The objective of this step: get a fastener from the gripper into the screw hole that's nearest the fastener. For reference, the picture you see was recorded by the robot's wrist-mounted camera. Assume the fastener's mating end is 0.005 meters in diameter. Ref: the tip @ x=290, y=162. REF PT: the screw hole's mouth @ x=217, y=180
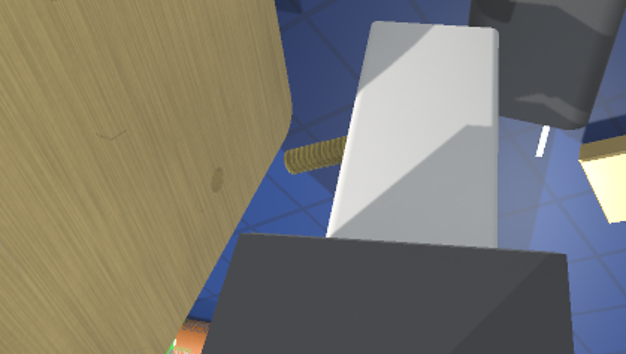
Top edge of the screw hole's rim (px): x=219, y=167
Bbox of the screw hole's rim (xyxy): [211, 167, 223, 192]
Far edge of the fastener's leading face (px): x=297, y=162
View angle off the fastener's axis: 57 deg
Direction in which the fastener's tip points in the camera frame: [-0.92, 0.17, 0.36]
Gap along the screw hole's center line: 17.6 mm
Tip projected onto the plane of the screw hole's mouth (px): x=205, y=145

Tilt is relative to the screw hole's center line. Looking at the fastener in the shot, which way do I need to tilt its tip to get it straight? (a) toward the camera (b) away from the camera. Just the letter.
a

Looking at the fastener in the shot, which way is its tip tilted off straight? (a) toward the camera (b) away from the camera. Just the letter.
b

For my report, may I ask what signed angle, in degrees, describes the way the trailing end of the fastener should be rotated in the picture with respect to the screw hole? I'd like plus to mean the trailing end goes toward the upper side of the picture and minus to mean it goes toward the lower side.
-21°

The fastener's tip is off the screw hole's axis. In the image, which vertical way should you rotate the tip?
Up

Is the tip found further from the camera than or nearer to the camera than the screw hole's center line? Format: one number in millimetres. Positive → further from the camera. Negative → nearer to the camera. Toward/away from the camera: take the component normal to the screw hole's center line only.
-7.9

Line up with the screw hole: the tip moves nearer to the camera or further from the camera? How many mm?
Further, 7.9 mm

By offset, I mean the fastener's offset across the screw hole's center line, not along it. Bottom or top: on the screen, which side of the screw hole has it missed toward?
top

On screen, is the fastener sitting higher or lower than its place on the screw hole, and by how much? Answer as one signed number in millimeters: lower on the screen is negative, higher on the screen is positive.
+6.4 mm
